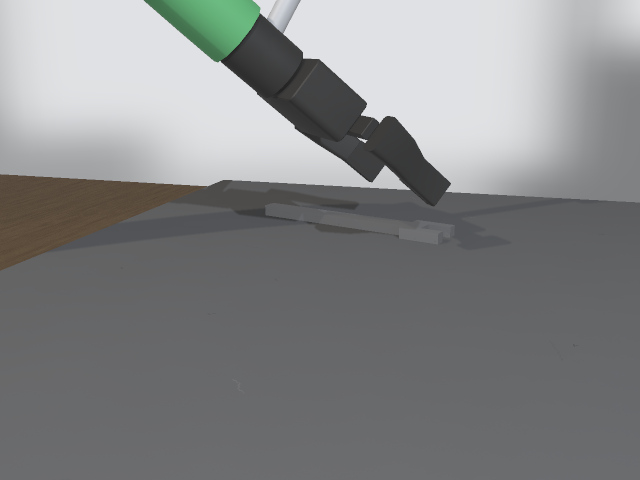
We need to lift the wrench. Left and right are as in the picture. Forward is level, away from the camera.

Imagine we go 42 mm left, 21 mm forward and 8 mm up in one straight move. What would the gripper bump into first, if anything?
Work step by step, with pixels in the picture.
Path of the gripper's tip: [405, 181] to [348, 166]
Height above the table: 39 mm to 47 mm
Nothing is in the way.
Answer: Nothing
